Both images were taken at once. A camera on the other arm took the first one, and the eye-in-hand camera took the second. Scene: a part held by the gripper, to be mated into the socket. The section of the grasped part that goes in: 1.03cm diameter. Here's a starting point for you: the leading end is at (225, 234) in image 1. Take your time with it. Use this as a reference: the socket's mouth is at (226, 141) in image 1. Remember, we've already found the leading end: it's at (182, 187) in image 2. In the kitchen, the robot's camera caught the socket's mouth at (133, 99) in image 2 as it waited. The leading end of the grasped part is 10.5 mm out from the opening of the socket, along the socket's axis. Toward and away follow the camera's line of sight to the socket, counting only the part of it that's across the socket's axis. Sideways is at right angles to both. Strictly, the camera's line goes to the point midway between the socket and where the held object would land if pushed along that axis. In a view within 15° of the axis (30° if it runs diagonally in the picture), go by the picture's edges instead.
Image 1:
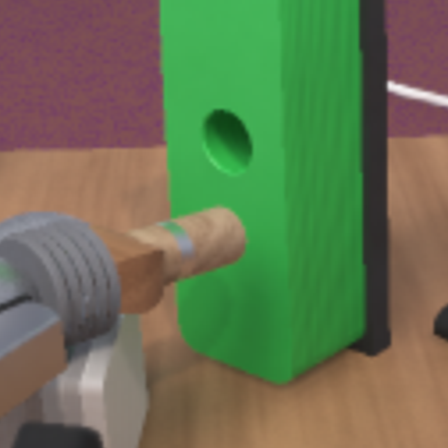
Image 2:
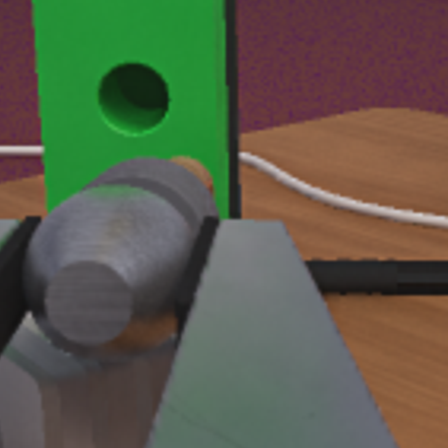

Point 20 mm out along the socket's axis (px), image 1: (146, 173)
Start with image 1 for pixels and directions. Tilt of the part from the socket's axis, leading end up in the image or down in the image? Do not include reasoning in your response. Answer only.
Down
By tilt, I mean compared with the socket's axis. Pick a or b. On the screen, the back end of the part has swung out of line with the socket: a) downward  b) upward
b
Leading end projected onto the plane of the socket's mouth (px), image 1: (265, 216)
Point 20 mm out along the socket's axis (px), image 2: (113, 125)
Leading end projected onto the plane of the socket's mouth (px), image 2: (189, 171)
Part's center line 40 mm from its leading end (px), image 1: (48, 288)
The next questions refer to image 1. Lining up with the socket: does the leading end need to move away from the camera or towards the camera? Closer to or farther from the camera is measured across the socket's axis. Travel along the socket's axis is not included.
Away
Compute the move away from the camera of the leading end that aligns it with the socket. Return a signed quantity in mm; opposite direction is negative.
1.4
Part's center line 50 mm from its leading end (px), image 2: (127, 254)
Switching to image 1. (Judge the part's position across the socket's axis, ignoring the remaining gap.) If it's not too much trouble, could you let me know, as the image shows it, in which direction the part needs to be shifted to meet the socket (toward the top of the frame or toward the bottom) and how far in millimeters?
Toward the top of the frame, 15.1 mm
